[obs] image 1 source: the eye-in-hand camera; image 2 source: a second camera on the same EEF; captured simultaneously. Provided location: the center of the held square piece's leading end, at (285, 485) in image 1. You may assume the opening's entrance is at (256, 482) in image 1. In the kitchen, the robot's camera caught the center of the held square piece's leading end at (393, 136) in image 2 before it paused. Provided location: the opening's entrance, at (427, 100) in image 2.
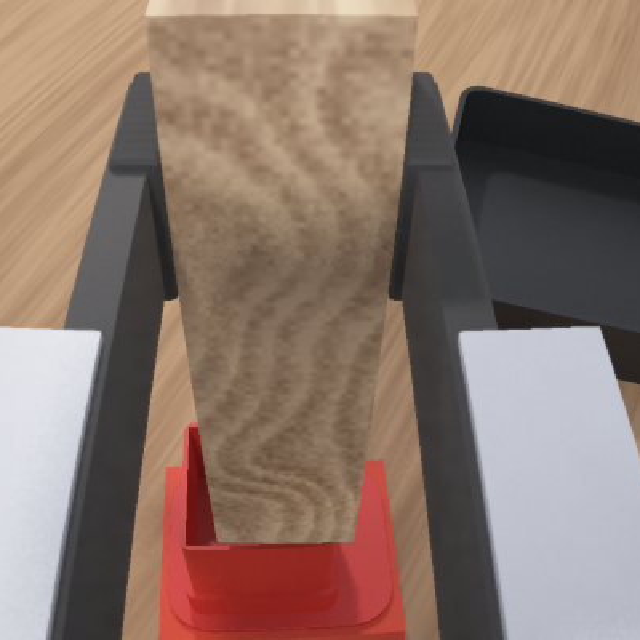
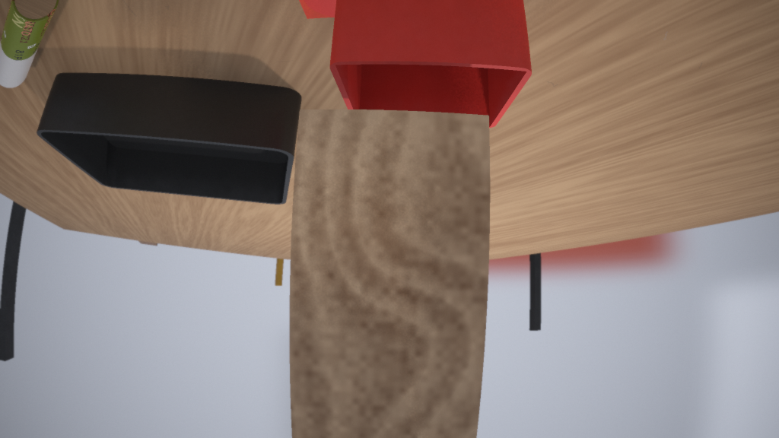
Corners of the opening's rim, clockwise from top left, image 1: (189, 426), (321, 423), (331, 541), (185, 545)
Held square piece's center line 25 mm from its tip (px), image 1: (285, 429)
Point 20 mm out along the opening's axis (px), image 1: (253, 441)
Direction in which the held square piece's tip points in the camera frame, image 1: [0.00, 0.77, 0.63]
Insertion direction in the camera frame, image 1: [0.00, 0.77, 0.63]
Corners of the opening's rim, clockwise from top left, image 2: (335, 64), (526, 71), (489, 127), (358, 123)
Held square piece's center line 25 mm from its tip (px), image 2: (389, 261)
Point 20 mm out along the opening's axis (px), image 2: (426, 186)
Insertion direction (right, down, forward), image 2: [0.03, -1.00, 0.07]
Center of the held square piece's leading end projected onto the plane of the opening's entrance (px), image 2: (394, 86)
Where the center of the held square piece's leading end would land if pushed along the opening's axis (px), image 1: (286, 505)
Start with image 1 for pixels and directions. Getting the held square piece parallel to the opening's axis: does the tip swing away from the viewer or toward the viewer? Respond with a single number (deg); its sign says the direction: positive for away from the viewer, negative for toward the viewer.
0
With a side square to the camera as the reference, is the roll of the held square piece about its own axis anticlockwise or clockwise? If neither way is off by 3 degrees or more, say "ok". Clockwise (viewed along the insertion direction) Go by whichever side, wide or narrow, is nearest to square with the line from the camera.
ok
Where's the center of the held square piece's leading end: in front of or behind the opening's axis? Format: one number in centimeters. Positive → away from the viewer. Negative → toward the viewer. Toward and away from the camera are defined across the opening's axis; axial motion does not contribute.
-0.72
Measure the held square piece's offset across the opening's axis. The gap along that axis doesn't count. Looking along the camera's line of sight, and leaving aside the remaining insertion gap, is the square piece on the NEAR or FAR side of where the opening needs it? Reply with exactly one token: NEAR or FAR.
NEAR
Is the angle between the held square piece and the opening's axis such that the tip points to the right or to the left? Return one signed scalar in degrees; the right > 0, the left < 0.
0
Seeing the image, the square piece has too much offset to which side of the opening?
The right
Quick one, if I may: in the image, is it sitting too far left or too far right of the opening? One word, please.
right
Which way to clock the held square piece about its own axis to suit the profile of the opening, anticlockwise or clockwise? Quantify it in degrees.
3 degrees anticlockwise
